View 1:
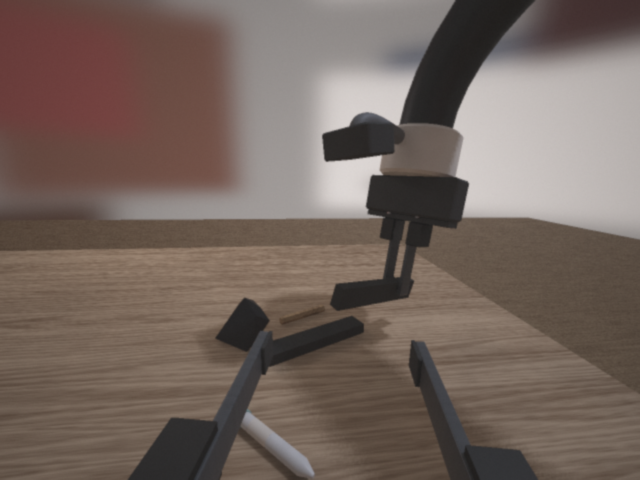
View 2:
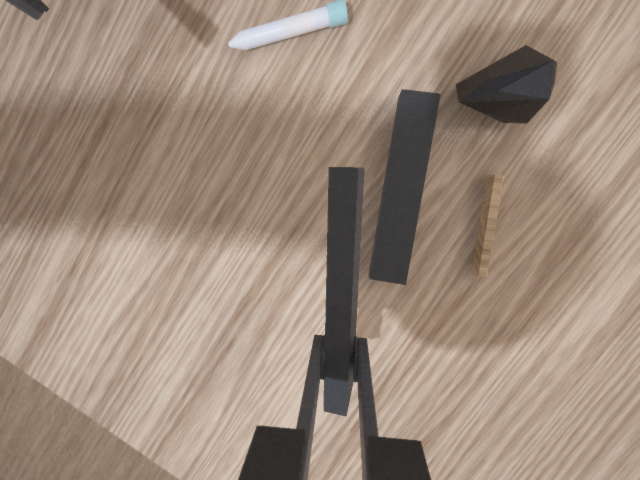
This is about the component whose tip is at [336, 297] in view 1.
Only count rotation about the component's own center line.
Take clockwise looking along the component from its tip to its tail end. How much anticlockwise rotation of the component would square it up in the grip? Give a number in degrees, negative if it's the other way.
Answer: 9

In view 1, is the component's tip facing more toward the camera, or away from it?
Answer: Toward

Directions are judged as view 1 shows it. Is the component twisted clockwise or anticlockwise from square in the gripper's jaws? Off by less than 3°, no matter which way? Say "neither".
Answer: Clockwise

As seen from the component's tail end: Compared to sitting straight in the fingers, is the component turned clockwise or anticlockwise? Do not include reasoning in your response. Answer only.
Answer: Anticlockwise

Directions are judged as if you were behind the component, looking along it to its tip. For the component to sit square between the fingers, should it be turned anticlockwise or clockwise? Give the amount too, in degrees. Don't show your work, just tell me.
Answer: Clockwise, 9°
